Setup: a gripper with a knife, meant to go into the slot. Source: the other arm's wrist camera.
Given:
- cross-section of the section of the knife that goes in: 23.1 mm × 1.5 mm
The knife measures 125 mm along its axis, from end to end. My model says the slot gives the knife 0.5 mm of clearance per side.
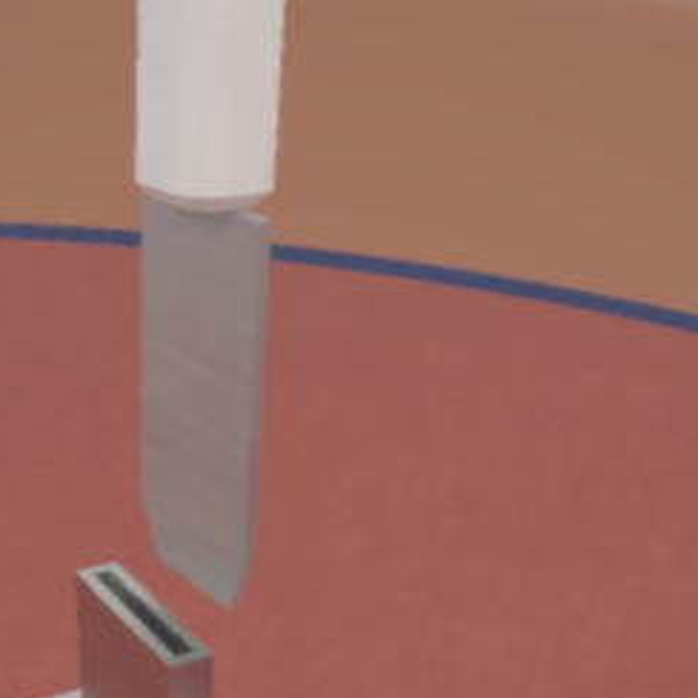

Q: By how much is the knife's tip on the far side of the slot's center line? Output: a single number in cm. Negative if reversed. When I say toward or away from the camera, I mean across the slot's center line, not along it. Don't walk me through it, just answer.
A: +0.3

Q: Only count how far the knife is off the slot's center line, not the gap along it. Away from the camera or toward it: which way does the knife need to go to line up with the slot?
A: toward

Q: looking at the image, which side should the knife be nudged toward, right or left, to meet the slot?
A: left

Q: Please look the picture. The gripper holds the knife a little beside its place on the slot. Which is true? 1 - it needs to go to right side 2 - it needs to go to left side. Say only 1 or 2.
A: 2

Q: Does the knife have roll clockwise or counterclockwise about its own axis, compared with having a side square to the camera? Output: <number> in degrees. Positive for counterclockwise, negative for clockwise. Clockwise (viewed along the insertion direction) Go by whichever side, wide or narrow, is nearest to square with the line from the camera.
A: +34

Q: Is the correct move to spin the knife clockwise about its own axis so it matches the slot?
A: Yes

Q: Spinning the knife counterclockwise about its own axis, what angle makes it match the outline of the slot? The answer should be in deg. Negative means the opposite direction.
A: -5

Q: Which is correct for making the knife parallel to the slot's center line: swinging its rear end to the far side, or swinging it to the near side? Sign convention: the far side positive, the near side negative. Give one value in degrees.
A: +3

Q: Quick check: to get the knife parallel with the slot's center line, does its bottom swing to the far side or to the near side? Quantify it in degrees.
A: Near side, 3°
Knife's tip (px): (194, 581)
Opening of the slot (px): (140, 610)
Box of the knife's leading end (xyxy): [157, 554, 234, 610]
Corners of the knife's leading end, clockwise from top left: (157, 555), (162, 554), (234, 609), (229, 610)
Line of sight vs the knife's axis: 60°
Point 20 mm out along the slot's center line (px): (139, 464)
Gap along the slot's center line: 0.2 cm
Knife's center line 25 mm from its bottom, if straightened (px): (198, 397)
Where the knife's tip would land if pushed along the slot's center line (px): (194, 597)
